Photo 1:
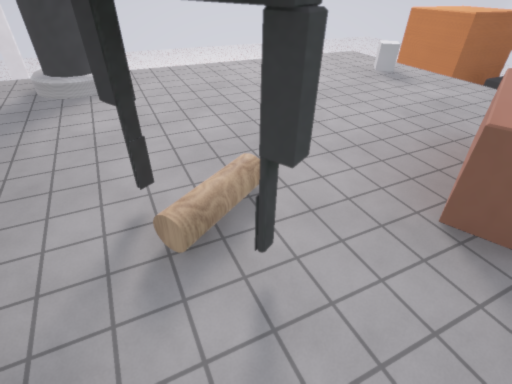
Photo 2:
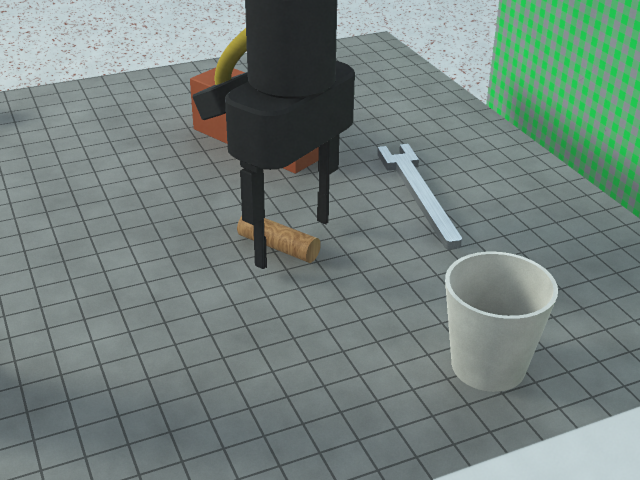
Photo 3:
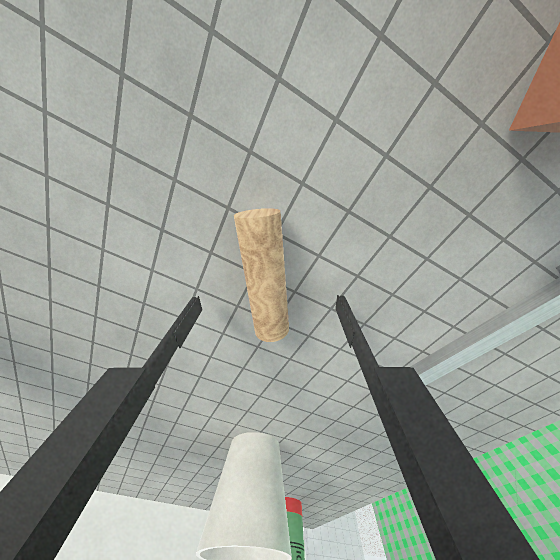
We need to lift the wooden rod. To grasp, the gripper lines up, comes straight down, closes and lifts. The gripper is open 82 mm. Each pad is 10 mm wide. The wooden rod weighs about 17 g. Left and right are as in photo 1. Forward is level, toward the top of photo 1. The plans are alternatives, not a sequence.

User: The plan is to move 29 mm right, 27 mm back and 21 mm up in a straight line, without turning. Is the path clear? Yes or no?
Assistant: Yes

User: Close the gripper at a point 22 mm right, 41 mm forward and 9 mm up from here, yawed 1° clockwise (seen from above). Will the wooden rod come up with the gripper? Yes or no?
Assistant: No

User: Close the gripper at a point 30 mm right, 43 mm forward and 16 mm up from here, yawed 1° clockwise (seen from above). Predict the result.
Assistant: The fingers miss it, and close on air.

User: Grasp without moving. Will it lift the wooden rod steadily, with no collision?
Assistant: Yes

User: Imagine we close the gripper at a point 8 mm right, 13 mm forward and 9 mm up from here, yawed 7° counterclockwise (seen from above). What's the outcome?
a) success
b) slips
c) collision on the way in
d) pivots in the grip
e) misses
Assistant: b

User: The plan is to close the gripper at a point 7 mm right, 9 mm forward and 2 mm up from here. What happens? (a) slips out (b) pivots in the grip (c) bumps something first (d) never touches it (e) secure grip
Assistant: e

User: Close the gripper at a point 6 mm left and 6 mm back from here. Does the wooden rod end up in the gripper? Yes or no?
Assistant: Yes

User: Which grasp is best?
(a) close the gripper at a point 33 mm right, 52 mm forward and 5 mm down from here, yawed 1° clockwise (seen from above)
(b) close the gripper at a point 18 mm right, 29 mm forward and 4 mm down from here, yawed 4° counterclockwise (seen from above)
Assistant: (b)

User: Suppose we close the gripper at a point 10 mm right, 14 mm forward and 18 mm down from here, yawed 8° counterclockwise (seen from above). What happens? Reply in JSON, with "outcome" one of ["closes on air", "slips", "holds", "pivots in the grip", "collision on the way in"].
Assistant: {"outcome": "collision on the way in"}
